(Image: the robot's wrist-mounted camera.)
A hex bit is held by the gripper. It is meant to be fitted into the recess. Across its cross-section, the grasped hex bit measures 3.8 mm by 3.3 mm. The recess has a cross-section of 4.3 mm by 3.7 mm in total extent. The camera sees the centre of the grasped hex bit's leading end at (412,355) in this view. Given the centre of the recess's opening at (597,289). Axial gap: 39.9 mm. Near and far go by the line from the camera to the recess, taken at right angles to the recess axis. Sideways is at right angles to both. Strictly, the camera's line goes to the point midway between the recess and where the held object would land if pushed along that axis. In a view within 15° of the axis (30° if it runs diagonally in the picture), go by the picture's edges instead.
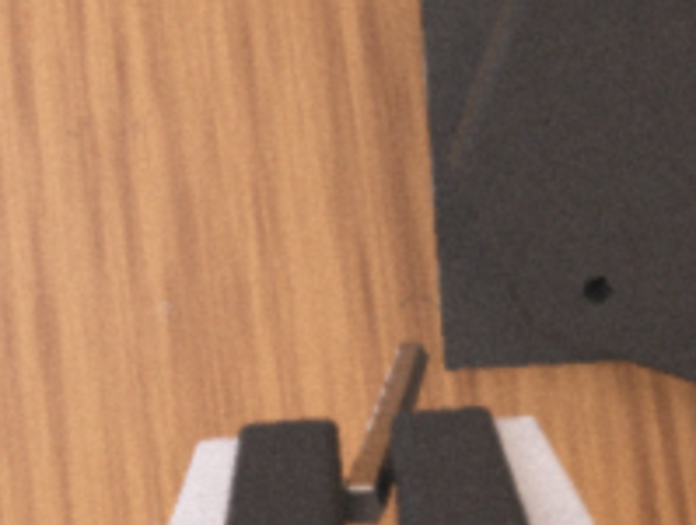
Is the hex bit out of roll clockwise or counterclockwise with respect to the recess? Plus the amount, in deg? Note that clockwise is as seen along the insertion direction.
Unclear from this view: somewhere between 28° clockwise and 5° counterclockwise. A closer look or another angle would help.
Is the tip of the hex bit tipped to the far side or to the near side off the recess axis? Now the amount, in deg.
Far side, 5°
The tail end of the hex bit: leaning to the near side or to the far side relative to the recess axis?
Near side
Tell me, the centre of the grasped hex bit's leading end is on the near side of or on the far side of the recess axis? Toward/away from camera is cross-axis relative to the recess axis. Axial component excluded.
Near side
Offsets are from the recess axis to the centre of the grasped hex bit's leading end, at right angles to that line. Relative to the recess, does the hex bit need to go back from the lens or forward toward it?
Back from the lens, 14 mm.
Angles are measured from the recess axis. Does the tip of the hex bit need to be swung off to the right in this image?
No.
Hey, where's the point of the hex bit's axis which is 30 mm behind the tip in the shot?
(371,479)
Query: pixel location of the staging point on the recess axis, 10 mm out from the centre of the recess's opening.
(611,313)
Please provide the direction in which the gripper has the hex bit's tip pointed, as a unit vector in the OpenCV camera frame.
[0.24, -0.25, 0.94]
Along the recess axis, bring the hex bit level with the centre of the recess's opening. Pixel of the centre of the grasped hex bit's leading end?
(408,251)
